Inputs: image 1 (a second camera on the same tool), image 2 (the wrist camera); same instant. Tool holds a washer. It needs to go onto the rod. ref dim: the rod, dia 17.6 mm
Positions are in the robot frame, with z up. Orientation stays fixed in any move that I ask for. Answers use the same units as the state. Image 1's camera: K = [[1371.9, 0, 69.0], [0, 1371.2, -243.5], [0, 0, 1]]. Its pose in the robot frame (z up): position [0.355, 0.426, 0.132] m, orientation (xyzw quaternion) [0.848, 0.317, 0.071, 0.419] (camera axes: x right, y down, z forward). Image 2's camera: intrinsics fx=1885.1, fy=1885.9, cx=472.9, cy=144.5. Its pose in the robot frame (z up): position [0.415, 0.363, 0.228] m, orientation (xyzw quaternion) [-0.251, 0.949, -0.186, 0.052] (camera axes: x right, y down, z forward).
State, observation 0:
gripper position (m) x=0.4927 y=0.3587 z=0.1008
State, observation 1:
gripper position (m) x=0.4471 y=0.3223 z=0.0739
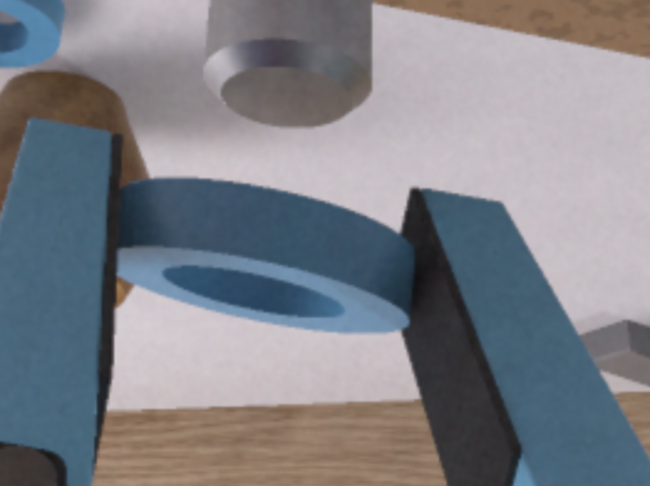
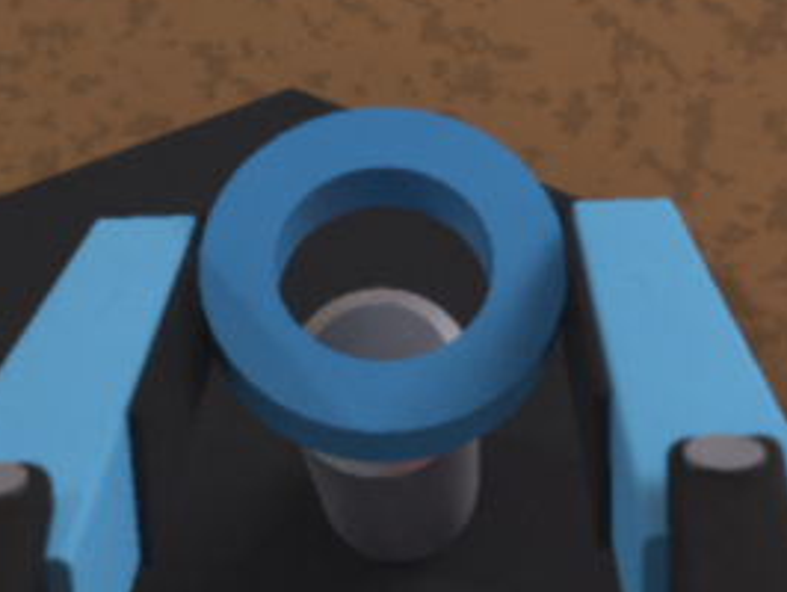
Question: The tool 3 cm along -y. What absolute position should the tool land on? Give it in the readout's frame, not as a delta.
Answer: x=0.4471 y=0.2923 z=0.0739
